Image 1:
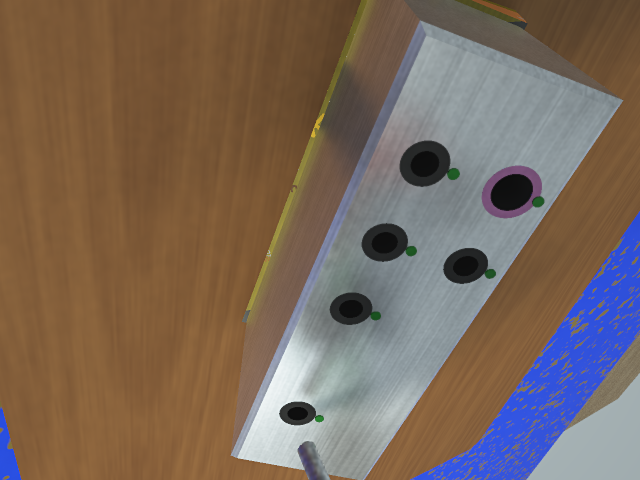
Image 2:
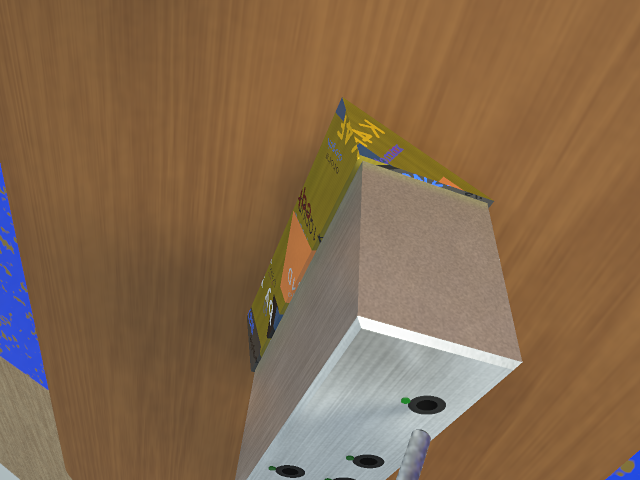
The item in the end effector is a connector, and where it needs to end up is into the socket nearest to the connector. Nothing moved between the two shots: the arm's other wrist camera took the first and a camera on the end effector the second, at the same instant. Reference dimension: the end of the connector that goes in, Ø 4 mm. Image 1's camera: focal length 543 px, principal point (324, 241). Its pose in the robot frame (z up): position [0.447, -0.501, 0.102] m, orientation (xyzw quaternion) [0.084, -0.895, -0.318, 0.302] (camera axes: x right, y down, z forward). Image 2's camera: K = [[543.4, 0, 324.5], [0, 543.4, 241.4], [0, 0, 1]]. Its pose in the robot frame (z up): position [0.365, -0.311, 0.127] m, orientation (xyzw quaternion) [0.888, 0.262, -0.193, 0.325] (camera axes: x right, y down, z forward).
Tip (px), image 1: (305, 445)
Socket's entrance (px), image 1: (297, 413)
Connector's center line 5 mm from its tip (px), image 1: (313, 465)
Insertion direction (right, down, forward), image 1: [-0.04, -0.56, 0.83]
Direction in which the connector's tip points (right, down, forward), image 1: [-0.37, -0.54, 0.75]
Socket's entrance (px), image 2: (426, 405)
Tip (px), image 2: (422, 433)
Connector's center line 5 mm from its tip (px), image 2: (415, 455)
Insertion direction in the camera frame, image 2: [0.07, -0.70, 0.71]
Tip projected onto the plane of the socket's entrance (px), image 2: (420, 401)
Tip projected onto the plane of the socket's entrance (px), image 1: (304, 417)

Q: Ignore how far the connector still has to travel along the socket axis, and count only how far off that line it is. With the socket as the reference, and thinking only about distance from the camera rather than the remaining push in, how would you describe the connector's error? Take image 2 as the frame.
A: Closer to the camera than the target

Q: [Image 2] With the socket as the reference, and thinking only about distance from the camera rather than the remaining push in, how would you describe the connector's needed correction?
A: Further from the camera

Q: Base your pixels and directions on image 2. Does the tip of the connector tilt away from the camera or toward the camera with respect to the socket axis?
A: Away

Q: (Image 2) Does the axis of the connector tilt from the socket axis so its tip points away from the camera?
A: Yes

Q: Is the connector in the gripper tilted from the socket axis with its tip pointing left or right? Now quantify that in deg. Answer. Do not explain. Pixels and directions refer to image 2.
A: 19 degrees right

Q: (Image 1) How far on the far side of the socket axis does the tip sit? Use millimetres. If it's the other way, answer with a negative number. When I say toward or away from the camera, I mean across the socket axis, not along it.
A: 1.4

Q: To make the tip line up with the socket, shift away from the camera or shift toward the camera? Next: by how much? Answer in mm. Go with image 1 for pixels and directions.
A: 1.4 mm toward

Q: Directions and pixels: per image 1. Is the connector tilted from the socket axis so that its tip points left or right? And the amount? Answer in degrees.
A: 20 degrees left

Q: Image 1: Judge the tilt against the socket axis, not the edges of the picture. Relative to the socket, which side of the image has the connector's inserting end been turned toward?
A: Left
